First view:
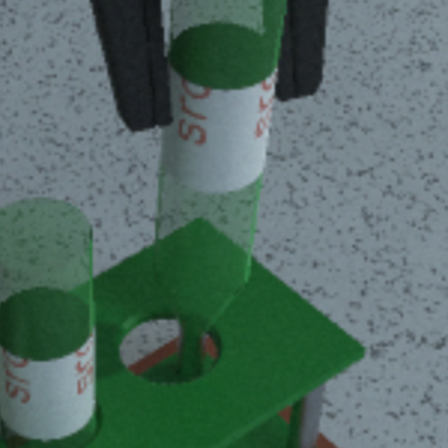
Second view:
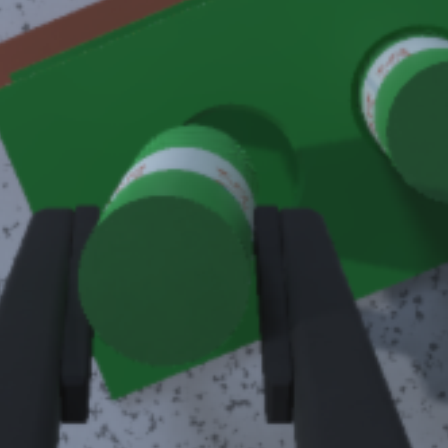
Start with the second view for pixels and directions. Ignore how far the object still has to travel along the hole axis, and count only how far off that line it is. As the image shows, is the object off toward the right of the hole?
No
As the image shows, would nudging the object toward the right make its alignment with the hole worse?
No
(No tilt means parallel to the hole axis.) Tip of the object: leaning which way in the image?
Right
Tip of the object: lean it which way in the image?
Left
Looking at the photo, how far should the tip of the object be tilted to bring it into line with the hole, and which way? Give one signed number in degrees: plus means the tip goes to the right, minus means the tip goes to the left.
-2°
